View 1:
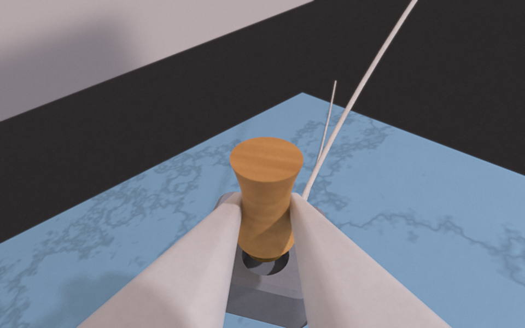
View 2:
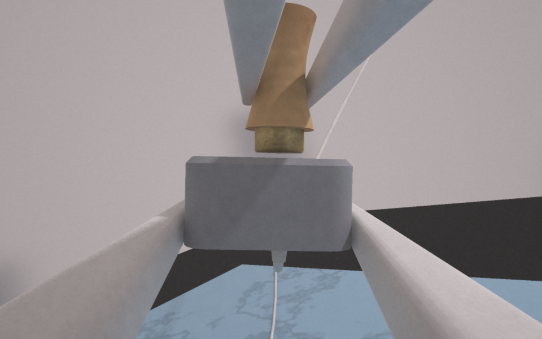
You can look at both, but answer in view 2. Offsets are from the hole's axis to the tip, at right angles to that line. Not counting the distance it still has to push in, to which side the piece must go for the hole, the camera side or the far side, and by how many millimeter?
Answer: To the camera side, 2.2 mm.

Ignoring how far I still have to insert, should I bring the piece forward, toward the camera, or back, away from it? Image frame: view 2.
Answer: I should bring it forward.

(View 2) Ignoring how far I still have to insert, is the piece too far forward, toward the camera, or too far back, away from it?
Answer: It's too far back.

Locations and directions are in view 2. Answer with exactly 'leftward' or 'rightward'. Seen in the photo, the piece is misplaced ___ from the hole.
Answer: leftward

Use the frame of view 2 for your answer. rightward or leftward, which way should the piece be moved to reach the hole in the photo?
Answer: rightward
